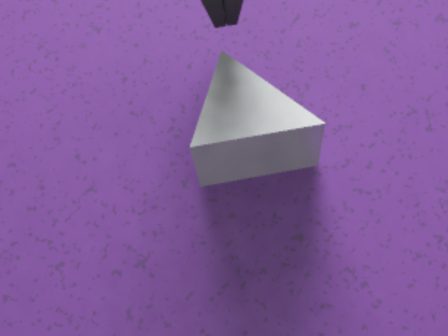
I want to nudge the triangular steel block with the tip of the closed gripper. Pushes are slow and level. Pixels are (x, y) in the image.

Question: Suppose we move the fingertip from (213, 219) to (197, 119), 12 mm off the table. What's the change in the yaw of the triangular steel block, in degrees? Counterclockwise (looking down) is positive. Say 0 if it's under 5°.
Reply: -64
